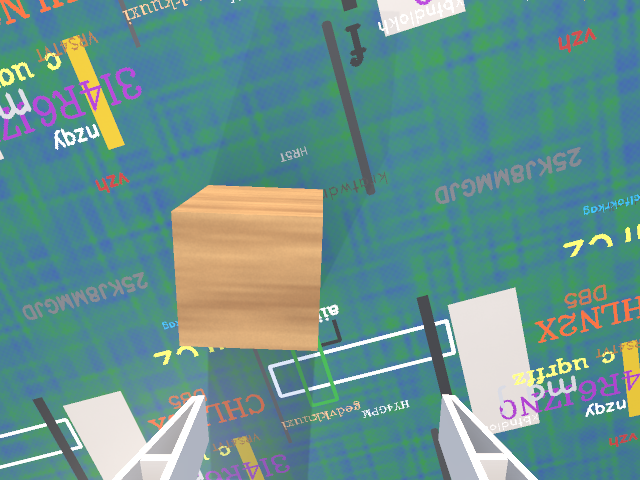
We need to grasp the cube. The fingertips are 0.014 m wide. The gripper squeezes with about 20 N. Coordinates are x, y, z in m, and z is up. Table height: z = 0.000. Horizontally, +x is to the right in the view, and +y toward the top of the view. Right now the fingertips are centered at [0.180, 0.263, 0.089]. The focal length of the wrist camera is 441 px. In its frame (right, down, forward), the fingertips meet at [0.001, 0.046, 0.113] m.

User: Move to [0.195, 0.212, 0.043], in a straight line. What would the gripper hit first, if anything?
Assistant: Nothing

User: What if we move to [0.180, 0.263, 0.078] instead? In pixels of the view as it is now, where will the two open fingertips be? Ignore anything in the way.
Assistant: [216, 391] and [429, 390]

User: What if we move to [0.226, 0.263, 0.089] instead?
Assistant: [384, 418] and [618, 417]

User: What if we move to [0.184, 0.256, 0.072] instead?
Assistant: [235, 397] and [435, 396]

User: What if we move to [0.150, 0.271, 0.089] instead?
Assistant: [84, 392] and [321, 391]

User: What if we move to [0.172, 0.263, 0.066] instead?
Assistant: [196, 367] and [392, 366]

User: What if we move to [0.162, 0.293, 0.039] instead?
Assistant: [182, 249] and [355, 248]

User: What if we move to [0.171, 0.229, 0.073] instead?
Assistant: [198, 475] and [389, 474]
